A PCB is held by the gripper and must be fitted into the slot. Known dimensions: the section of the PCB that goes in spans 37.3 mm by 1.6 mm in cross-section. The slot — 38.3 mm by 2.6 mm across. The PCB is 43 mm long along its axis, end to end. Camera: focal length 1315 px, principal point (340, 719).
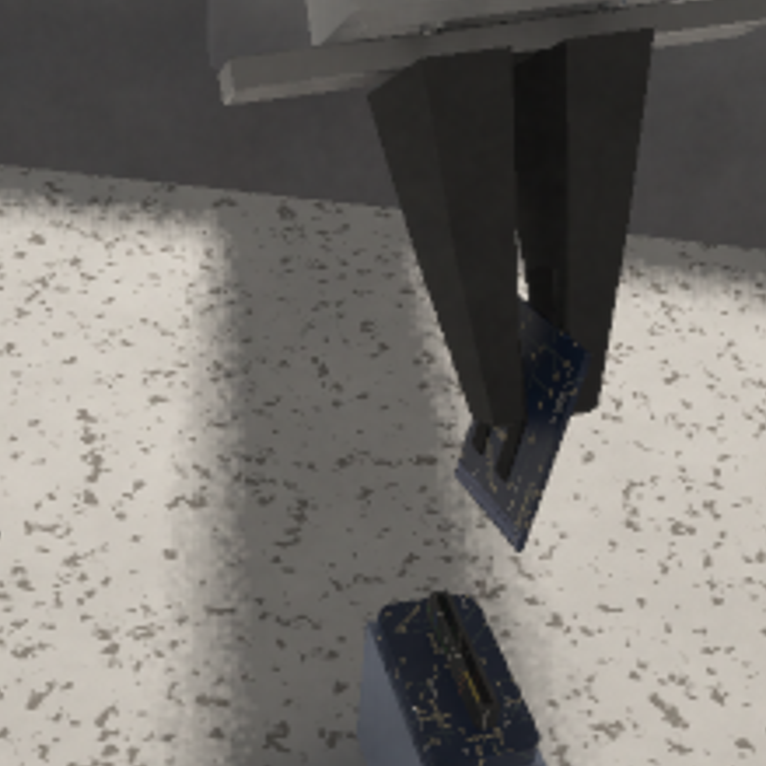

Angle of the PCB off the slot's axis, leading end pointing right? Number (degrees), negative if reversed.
-8
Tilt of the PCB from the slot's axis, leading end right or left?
Left
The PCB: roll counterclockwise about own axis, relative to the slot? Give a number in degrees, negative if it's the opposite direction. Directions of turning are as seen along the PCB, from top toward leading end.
0
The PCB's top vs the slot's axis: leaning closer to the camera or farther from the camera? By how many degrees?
Farther, 18°
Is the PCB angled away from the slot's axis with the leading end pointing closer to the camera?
Yes
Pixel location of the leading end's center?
(486, 512)
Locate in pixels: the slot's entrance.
(463, 647)
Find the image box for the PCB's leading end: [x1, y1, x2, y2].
[453, 475, 522, 552]
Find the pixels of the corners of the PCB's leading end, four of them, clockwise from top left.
(453, 475), (459, 476), (522, 552), (515, 552)
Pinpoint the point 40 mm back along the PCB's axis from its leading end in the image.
(545, 334)
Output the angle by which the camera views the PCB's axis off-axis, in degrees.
69°
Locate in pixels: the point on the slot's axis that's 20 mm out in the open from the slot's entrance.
(473, 586)
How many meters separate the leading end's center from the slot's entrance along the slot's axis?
0.0422 m
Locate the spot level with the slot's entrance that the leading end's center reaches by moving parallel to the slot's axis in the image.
(463, 647)
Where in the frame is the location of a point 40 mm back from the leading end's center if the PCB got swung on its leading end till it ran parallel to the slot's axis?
(513, 353)
